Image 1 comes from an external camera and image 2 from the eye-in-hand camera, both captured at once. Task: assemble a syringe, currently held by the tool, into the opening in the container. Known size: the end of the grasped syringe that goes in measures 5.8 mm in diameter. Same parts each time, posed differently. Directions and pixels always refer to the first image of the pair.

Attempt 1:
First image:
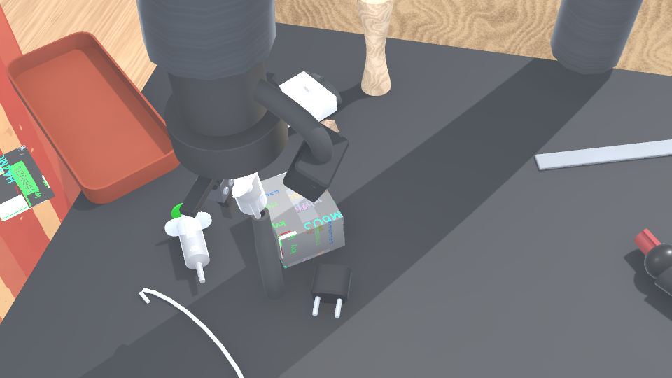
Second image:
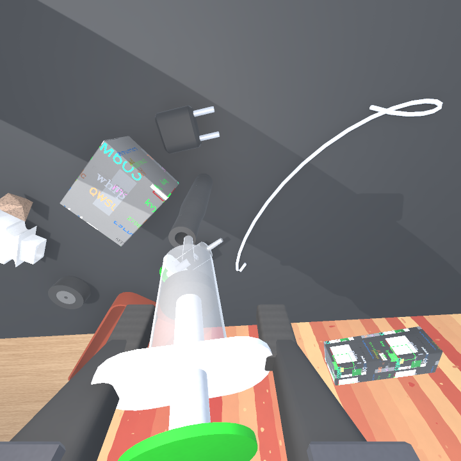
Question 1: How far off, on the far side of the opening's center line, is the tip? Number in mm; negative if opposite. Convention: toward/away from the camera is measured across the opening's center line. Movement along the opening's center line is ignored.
-2.8

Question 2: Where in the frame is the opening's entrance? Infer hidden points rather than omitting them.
(260, 213)

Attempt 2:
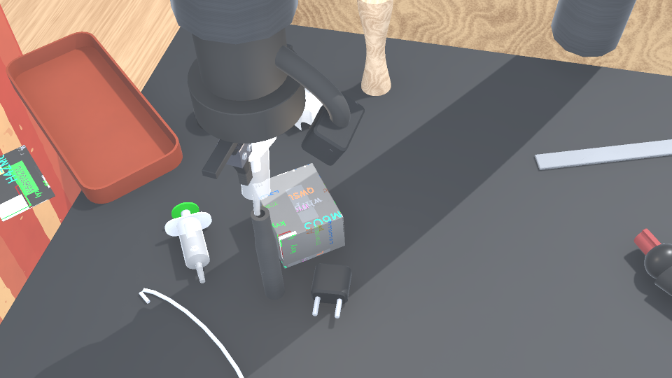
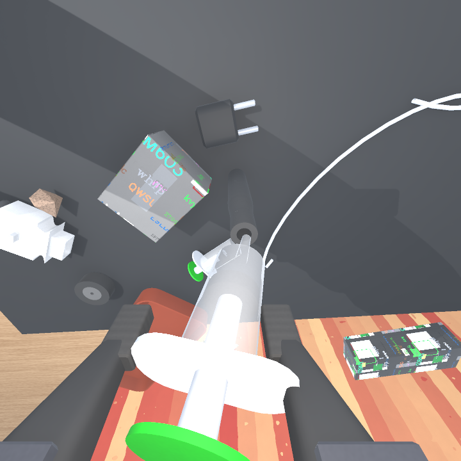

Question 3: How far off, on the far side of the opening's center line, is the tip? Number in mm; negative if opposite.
-0.2

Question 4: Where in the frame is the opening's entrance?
(260, 213)

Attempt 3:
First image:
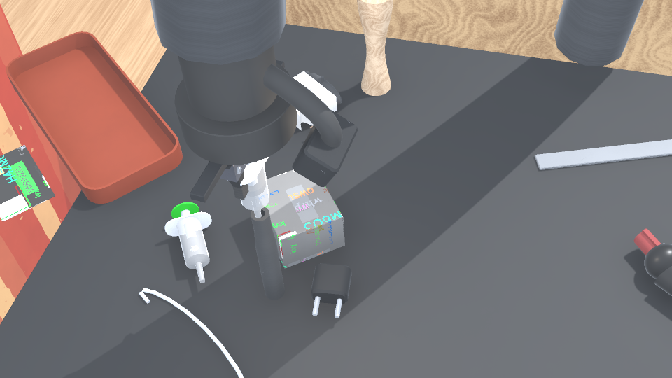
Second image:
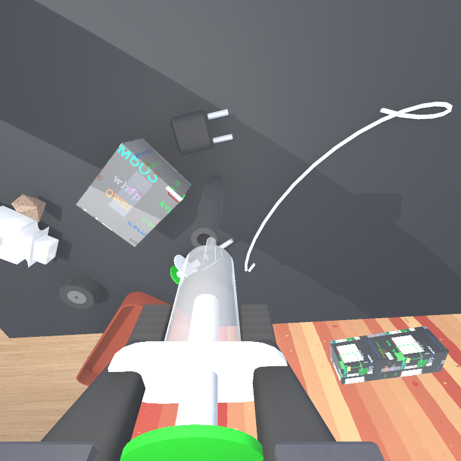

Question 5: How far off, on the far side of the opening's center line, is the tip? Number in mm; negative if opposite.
-3.7

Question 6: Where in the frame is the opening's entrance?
(260, 213)
